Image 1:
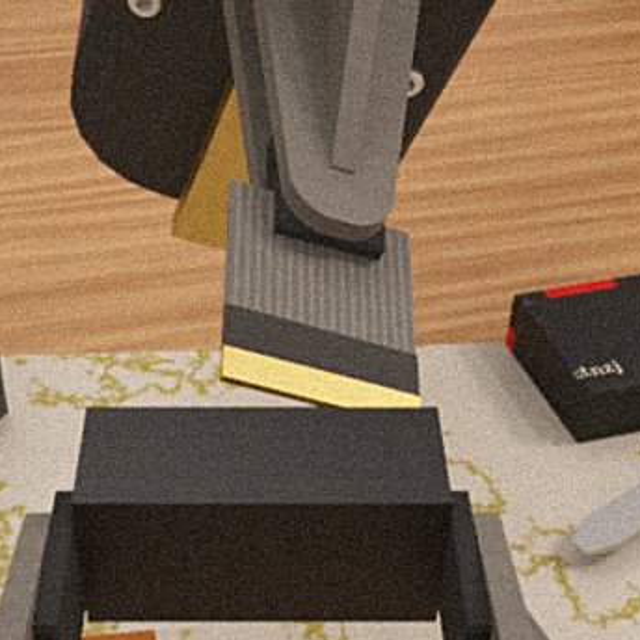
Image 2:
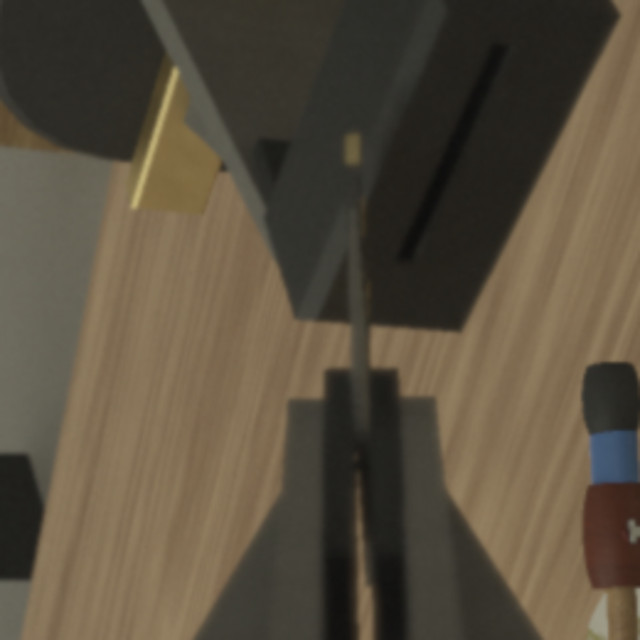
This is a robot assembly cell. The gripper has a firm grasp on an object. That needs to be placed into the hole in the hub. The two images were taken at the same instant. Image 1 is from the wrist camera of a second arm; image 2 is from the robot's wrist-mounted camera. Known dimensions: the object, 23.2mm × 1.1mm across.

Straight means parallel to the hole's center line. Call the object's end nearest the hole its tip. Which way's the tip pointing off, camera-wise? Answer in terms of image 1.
Away from the camera.
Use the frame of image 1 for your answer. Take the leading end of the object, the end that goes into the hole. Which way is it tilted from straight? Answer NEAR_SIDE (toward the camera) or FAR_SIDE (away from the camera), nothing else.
FAR_SIDE
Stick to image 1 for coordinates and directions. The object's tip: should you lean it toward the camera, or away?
toward
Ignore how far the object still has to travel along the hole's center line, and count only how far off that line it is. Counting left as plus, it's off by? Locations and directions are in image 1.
-9.4 mm
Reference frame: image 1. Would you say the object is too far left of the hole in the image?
No
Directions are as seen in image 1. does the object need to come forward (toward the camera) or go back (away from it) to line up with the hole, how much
back, 5.6 mm
